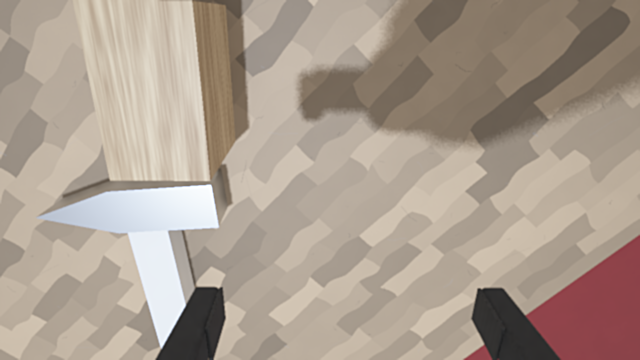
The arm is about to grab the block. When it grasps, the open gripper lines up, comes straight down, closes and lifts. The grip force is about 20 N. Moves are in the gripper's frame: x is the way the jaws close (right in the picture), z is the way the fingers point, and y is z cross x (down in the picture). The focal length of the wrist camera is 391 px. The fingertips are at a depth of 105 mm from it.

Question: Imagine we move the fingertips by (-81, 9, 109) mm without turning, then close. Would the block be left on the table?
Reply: Yes

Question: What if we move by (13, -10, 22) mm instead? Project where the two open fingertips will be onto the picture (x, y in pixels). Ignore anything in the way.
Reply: (279, 228) and (495, 229)

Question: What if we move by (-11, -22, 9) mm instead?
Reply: (183, 214) and (432, 216)
